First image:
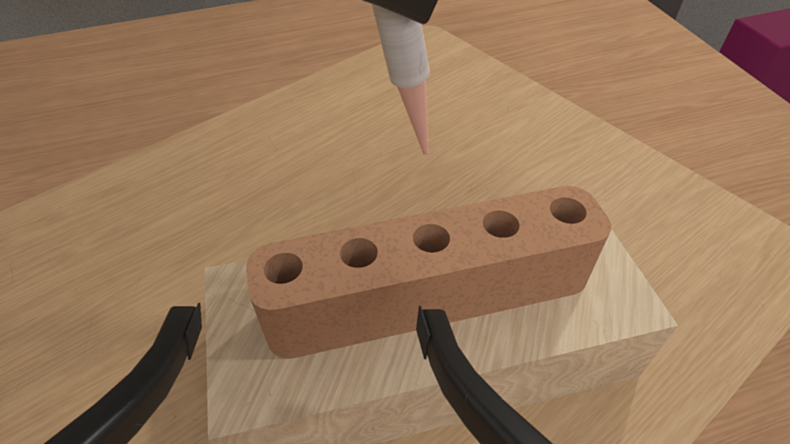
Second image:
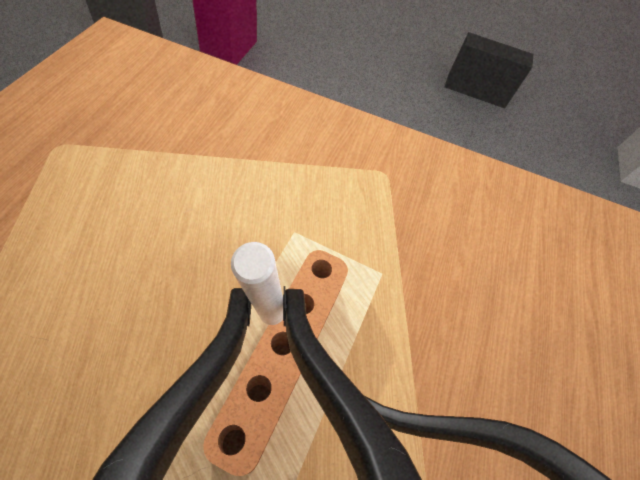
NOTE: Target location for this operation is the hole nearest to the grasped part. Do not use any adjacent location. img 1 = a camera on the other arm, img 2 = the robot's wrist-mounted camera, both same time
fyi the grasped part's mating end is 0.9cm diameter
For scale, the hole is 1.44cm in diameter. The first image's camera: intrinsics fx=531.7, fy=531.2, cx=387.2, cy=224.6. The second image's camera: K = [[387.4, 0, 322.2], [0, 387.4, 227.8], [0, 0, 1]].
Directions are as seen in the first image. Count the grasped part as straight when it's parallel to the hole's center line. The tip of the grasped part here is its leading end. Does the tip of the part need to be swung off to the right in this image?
No.
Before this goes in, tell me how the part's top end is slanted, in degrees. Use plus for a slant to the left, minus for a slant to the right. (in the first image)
+10.4°
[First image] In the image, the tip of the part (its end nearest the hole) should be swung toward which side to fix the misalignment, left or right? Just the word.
left
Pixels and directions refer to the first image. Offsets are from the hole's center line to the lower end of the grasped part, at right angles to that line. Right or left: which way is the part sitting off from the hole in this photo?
left
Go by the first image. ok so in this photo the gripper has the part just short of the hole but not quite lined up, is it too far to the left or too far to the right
too far to the left
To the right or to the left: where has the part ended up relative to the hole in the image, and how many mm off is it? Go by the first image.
To the left, 3.7 mm
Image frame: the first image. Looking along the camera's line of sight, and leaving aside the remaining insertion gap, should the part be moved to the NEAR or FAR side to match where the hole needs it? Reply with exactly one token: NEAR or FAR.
NEAR
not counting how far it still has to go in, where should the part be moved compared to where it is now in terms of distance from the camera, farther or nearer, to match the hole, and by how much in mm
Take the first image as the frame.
nearer, 3.2 mm
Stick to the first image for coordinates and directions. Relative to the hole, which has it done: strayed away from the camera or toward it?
away
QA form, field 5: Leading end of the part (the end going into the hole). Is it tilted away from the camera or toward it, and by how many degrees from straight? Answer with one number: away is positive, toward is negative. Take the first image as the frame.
3.6°
